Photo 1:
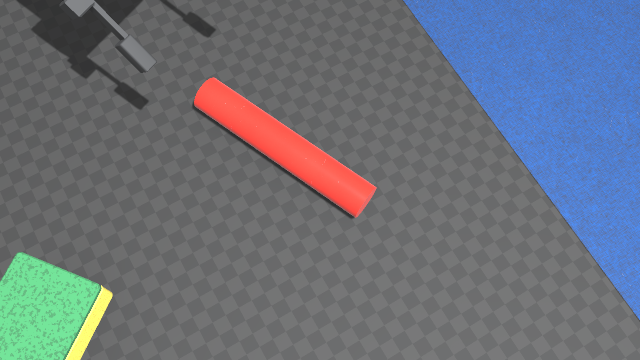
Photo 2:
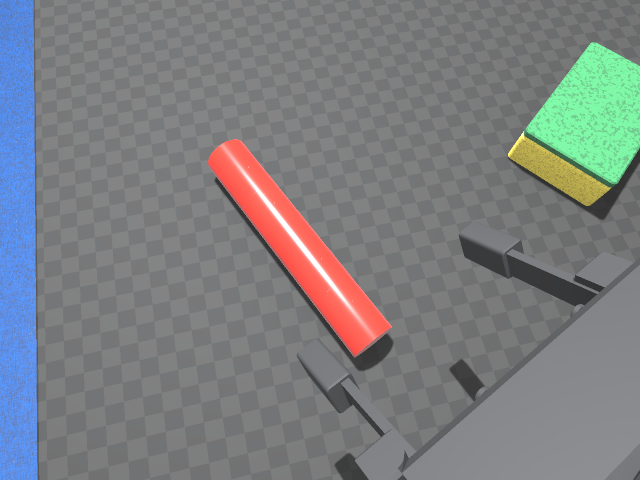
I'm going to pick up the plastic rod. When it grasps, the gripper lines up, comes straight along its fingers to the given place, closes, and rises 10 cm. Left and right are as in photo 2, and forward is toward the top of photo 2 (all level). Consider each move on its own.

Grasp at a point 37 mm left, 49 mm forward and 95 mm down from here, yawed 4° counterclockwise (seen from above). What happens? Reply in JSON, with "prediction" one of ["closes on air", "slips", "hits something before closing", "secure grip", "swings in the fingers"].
{"prediction": "secure grip"}

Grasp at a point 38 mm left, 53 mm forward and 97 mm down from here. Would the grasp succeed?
Yes.

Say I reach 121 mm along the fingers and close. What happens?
It slips out of the fingers as they lift.

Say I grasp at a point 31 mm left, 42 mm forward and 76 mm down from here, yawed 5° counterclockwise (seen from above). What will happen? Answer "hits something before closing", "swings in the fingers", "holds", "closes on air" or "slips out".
slips out

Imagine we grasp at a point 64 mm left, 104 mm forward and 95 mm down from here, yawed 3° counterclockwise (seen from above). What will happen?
It's held firmly, and lifts cleanly.

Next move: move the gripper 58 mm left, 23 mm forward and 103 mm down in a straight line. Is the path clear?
No

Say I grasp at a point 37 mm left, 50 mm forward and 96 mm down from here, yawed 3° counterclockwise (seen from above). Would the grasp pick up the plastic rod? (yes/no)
yes

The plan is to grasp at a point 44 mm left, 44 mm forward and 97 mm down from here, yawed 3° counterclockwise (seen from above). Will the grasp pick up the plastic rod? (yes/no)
yes

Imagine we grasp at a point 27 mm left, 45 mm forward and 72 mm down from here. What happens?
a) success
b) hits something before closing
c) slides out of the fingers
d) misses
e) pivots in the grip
d

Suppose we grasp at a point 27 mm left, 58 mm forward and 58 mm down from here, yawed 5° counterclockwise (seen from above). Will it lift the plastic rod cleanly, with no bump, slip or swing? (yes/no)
no

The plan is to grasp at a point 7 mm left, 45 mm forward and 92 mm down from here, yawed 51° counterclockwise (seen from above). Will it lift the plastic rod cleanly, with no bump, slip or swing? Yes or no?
No

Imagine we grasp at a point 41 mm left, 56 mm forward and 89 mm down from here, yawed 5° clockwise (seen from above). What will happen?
It's held firmly, and lifts cleanly.
